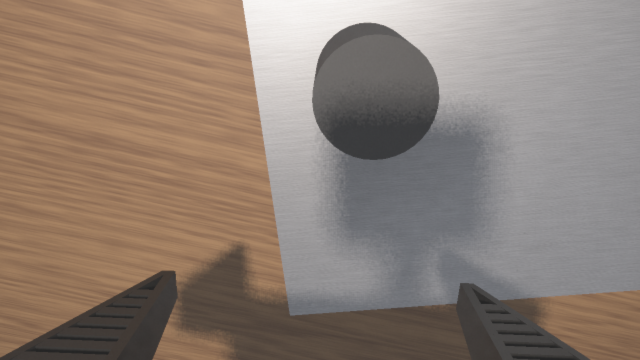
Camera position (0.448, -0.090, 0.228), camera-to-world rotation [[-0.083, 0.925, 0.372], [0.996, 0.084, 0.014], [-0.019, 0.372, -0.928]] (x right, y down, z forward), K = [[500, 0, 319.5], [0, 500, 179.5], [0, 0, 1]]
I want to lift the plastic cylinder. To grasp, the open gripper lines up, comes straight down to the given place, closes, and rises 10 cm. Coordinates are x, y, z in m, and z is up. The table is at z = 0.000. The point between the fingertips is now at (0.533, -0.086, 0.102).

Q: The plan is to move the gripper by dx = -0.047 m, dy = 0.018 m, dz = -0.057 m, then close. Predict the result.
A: It's held firmly, and lifts cleanly.

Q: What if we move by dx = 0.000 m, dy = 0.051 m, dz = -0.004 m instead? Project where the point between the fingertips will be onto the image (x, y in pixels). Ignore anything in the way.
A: (481, 296)

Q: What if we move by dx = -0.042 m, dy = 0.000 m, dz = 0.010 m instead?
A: (329, 170)

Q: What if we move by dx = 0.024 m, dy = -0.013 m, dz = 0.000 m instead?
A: (270, 352)

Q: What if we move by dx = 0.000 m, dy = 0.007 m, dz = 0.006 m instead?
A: (339, 303)

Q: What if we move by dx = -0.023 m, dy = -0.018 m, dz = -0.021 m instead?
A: (269, 187)

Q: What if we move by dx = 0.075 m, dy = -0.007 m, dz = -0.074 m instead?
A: (294, 329)
